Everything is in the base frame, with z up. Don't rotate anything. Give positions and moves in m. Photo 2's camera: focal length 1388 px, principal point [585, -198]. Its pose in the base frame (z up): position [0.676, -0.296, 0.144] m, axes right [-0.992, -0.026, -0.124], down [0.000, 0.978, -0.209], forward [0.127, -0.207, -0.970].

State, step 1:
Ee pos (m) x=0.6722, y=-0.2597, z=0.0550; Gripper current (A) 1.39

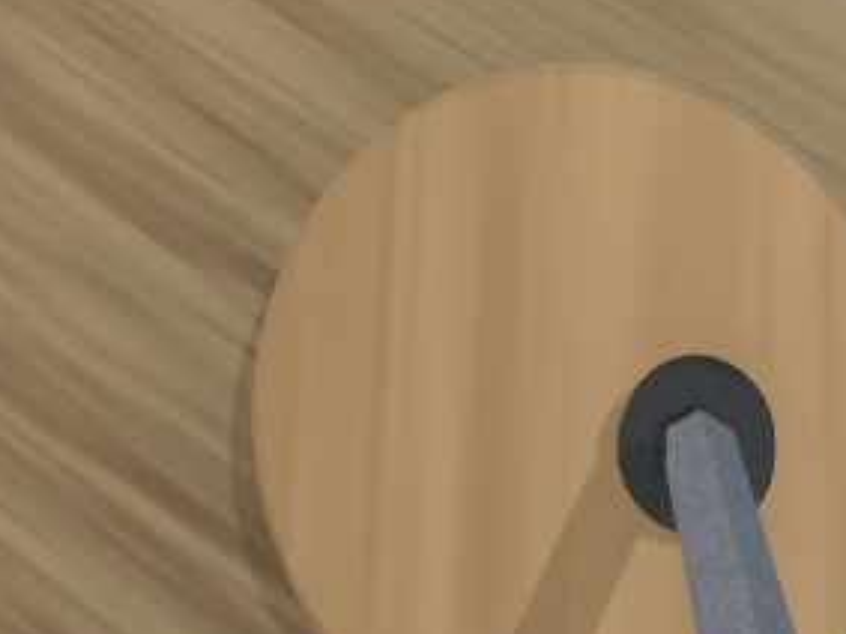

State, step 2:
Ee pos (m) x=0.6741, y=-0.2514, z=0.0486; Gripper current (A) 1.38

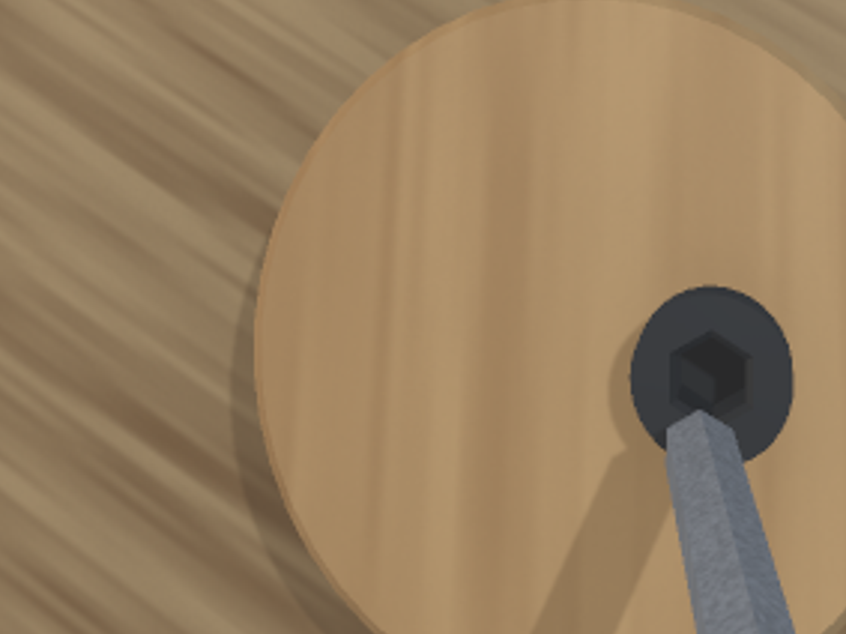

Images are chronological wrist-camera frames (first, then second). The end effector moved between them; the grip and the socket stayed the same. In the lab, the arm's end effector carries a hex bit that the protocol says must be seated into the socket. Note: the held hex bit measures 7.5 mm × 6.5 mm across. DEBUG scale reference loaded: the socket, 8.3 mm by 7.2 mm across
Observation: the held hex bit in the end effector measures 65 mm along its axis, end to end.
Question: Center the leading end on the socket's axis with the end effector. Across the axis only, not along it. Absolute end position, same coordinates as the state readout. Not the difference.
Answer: x=0.6732, y=-0.2561, z=0.0486
